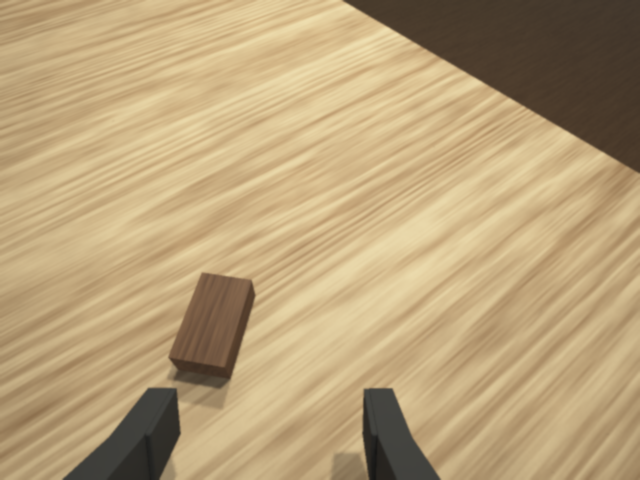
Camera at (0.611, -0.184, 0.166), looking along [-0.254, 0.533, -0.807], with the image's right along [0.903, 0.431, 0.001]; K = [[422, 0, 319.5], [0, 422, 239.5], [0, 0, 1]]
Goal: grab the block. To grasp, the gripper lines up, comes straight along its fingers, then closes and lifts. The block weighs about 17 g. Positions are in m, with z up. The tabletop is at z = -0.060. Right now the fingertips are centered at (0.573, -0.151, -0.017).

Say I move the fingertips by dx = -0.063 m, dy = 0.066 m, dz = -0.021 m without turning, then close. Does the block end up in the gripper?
Yes

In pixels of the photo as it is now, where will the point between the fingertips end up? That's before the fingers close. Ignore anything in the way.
(235, 263)

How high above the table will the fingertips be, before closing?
0.021 m

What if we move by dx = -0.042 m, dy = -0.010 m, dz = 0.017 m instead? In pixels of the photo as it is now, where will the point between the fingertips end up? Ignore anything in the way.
(160, 376)

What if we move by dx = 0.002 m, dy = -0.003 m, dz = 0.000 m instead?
(272, 421)

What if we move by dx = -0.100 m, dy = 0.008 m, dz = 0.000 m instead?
(98, 301)

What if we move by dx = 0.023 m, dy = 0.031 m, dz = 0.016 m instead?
(353, 354)
